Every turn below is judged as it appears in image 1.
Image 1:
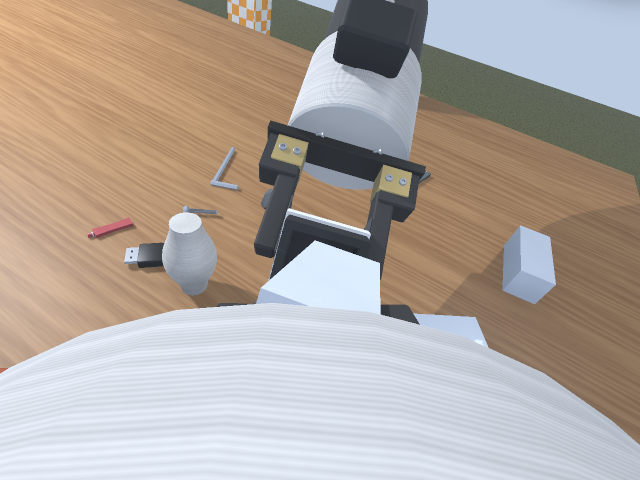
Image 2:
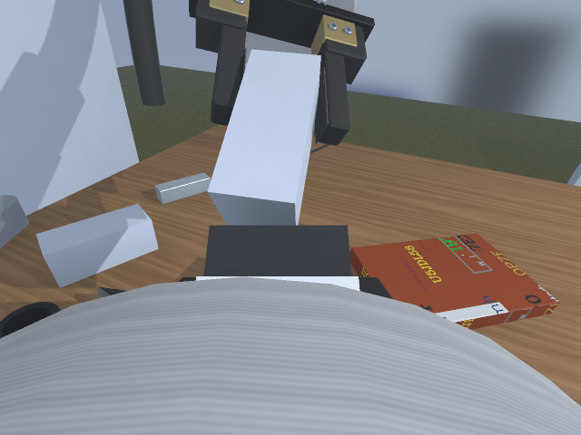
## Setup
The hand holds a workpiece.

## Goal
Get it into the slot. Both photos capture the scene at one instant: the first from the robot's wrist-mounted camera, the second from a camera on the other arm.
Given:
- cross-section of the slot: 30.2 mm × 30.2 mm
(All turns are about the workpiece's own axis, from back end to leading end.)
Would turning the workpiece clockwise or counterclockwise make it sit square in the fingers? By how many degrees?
18° counterclockwise
